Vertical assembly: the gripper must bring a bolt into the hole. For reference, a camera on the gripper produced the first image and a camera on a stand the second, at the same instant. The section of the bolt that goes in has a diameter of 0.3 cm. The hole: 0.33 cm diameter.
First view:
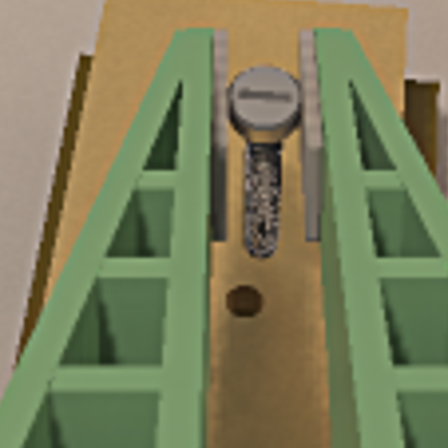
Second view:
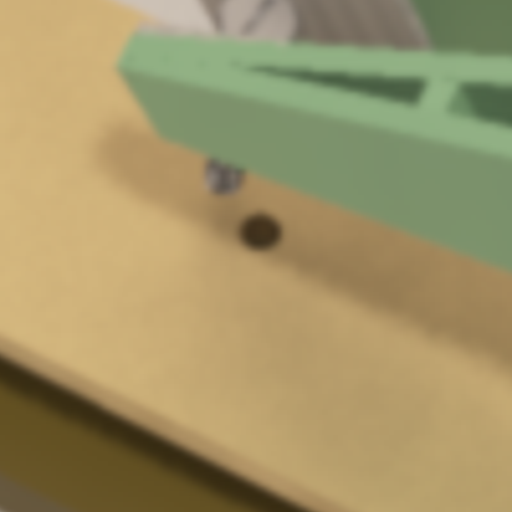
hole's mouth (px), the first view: [244, 301]
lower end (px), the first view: [261, 244]
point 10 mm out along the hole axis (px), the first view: [245, 232]
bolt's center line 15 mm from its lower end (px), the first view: [263, 159]
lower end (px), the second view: [222, 179]
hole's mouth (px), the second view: [260, 232]
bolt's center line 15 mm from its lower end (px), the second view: [243, 85]
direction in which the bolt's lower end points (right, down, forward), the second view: [-0.16, 0.36, 0.92]
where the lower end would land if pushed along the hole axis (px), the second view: [224, 201]
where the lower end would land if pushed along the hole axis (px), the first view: [260, 266]
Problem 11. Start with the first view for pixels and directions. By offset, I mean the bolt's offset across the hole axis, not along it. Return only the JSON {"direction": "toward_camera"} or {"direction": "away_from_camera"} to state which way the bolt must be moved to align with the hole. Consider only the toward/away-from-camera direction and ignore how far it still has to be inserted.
{"direction": "toward_camera"}
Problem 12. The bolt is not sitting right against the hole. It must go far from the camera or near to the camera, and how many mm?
Near to the camera, by 3.7 mm.
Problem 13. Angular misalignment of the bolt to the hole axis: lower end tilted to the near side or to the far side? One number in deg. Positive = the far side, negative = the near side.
9
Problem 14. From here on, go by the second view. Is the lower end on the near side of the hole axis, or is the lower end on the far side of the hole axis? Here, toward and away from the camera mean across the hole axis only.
far side
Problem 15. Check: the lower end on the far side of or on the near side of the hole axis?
far side
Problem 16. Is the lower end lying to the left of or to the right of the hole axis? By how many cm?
0.25 cm left
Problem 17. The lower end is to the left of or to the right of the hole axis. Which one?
left
